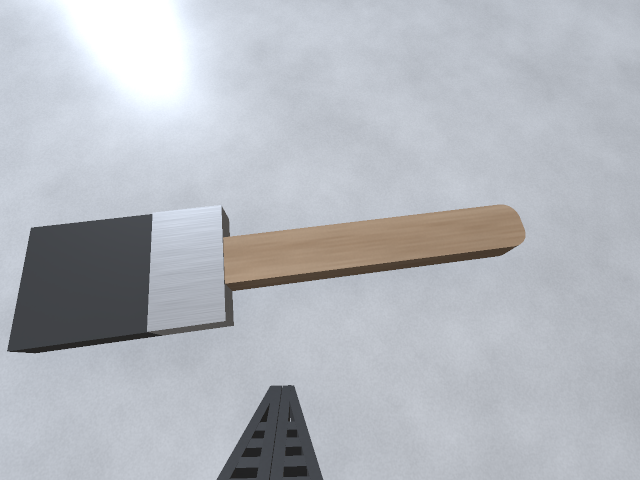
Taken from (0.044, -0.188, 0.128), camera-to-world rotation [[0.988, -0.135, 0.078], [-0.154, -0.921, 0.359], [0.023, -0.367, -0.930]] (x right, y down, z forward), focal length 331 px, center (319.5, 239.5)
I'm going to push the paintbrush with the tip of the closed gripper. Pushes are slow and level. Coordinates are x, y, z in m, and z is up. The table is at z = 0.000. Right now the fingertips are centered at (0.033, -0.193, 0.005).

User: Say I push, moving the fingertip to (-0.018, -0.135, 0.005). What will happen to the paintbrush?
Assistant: It slides, and turns clockwise by about 20° (seen from above).
